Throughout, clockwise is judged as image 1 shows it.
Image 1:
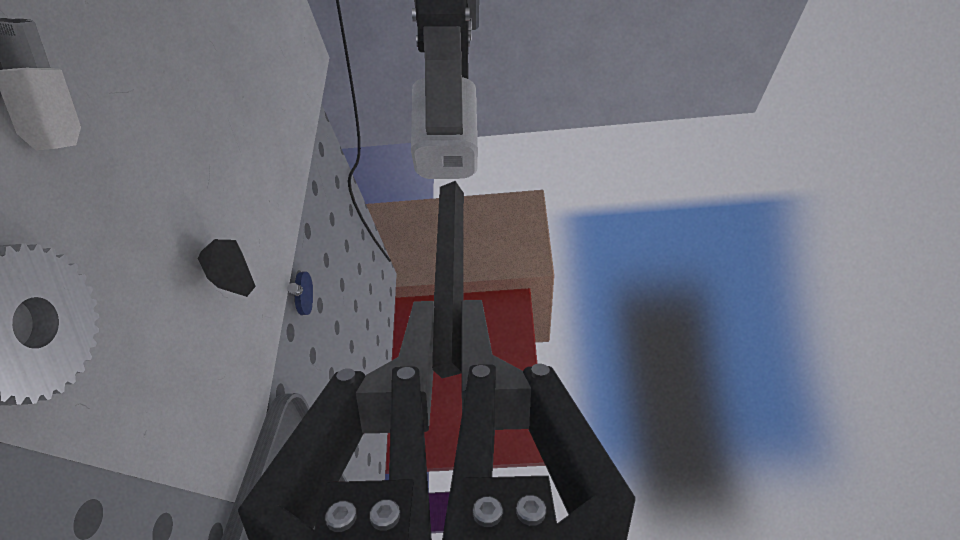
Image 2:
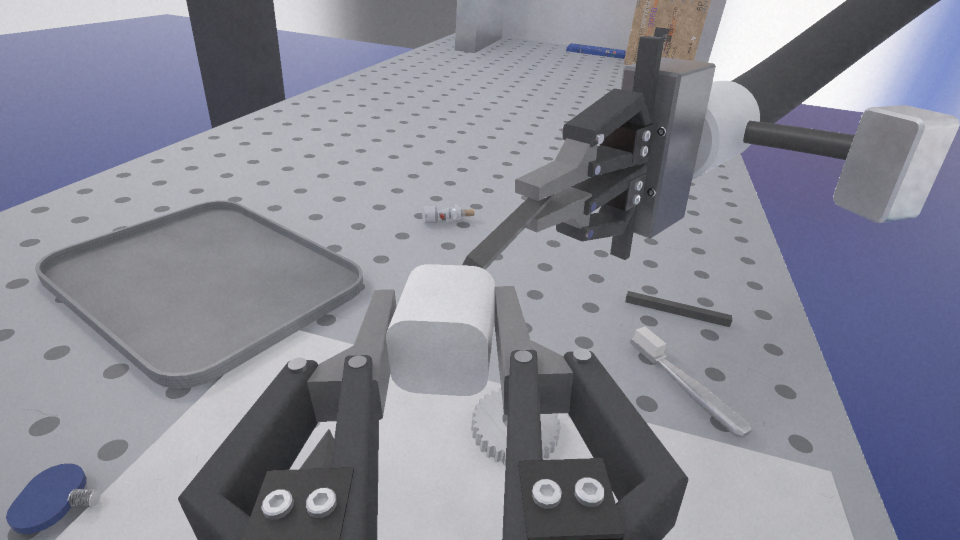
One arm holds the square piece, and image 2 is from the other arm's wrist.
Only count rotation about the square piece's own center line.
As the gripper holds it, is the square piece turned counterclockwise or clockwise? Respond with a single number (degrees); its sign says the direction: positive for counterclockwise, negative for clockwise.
+26
